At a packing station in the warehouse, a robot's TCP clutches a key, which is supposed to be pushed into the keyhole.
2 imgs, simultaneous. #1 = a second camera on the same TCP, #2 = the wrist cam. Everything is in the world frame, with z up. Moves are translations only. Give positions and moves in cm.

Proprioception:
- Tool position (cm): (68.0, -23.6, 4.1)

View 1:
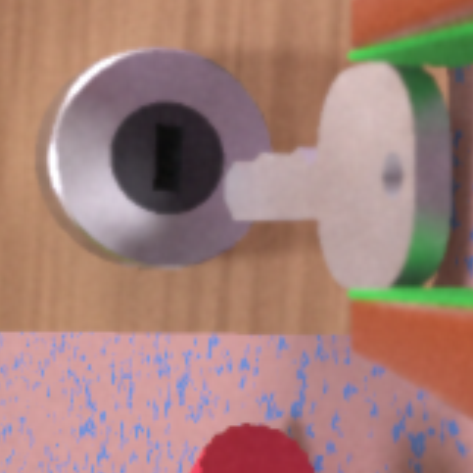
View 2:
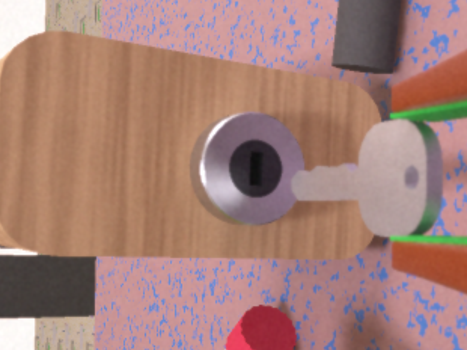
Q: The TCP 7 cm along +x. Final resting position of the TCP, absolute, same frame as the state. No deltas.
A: (75.0, -23.6, 4.1)
